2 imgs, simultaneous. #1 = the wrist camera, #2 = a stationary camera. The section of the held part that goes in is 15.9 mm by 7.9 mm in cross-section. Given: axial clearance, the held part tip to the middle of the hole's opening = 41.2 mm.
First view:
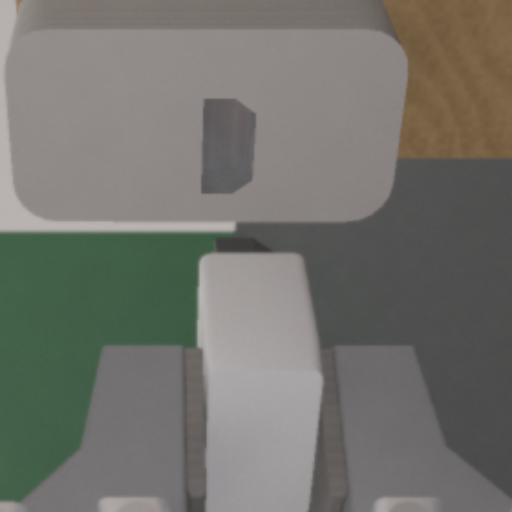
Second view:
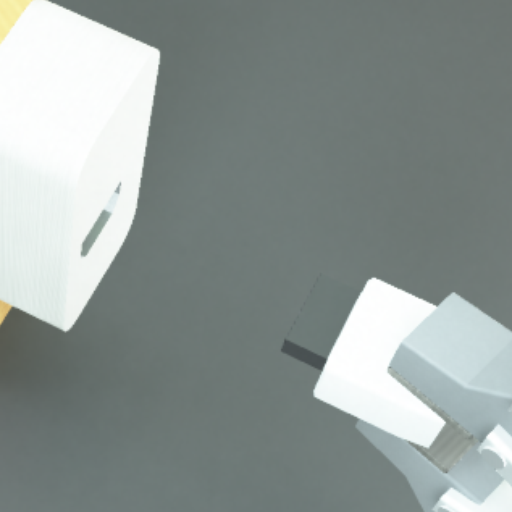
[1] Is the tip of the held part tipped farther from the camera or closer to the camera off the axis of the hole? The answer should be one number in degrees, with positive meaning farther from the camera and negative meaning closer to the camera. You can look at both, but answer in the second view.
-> 0
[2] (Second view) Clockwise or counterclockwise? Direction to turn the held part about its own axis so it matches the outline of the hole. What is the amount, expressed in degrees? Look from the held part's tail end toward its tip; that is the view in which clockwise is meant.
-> 0°
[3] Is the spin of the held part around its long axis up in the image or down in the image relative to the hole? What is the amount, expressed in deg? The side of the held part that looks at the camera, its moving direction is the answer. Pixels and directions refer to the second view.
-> 0°
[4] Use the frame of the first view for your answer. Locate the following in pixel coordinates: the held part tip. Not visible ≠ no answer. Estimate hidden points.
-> (243, 289)
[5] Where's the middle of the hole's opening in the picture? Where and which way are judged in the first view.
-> (228, 147)
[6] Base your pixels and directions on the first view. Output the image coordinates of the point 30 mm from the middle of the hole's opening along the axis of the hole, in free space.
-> (238, 245)
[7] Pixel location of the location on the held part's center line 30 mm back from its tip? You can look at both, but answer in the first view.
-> (259, 438)
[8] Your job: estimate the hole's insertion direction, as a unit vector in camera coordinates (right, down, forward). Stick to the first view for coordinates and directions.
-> [0.00, -0.62, 0.79]
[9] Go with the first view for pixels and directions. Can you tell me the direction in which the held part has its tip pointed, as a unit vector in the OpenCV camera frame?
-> [0.00, -0.62, 0.79]
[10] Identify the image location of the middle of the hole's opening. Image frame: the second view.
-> (100, 223)
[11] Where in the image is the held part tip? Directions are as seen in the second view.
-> (298, 316)
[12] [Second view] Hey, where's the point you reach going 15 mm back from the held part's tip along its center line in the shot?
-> (373, 351)
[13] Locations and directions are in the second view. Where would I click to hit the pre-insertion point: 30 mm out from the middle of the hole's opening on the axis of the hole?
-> (243, 290)
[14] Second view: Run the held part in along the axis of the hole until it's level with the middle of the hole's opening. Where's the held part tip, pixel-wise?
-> (100, 223)
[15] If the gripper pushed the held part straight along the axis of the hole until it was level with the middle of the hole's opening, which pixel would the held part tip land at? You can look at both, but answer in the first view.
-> (228, 147)
